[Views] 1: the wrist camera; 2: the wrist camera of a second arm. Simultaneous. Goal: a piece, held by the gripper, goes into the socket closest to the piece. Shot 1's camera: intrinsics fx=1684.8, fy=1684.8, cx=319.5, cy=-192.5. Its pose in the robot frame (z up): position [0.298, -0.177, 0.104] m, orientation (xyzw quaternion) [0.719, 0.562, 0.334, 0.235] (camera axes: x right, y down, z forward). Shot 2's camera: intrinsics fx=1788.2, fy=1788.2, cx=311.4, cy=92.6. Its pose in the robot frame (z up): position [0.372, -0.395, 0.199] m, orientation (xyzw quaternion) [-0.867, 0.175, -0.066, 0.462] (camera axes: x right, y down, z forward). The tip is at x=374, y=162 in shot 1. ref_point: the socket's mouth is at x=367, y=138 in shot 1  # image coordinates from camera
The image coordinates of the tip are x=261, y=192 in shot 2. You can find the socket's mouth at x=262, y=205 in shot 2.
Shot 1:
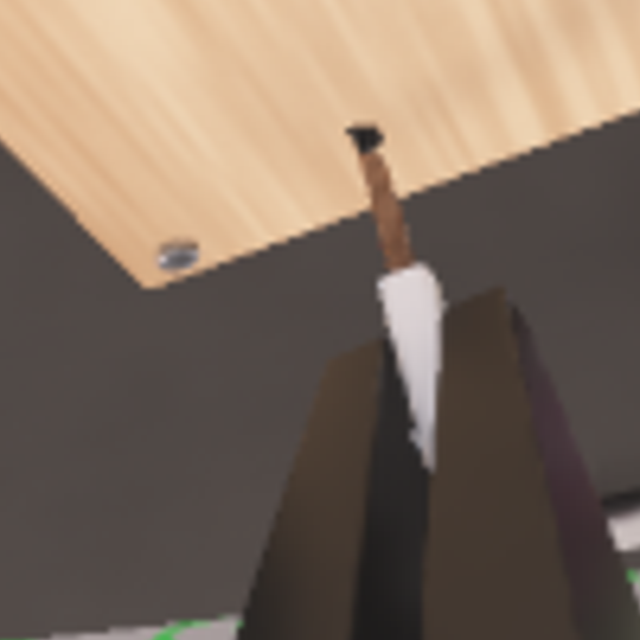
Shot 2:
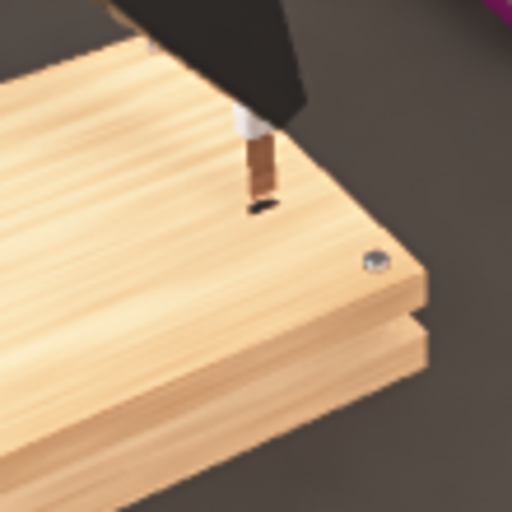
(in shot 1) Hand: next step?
It's lined up and straight, so slide it straight in.
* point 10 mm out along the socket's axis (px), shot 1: x=393, y=229
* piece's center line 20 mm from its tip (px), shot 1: x=428, y=358
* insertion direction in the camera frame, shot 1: [-0.22, -0.71, 0.67]
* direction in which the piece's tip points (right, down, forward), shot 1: [-0.22, -0.71, 0.67]
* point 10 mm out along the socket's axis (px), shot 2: x=258, y=156
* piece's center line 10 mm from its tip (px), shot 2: x=257, y=142
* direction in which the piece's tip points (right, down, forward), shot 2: [0.05, 0.82, 0.57]
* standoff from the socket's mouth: 2.7 mm
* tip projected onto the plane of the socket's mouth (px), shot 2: x=262, y=205
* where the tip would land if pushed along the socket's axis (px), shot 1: x=367, y=138
